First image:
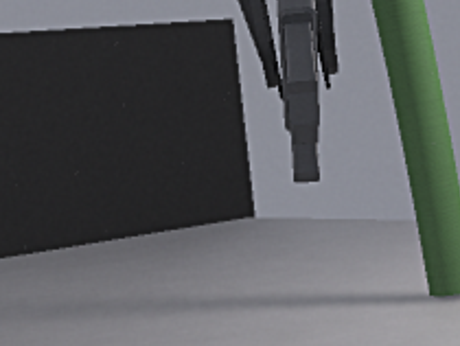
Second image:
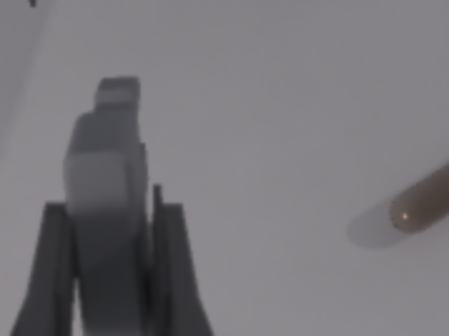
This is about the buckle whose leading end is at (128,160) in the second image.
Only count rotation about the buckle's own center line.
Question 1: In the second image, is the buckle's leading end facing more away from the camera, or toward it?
away

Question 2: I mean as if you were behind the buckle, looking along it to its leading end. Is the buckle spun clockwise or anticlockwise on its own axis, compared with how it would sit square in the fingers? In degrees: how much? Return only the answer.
6.2 degrees anticlockwise

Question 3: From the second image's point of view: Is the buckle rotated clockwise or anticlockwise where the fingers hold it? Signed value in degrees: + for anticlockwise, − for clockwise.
+6.2

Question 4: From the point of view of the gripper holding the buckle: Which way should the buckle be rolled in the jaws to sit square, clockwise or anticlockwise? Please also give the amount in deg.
6.2 degrees clockwise
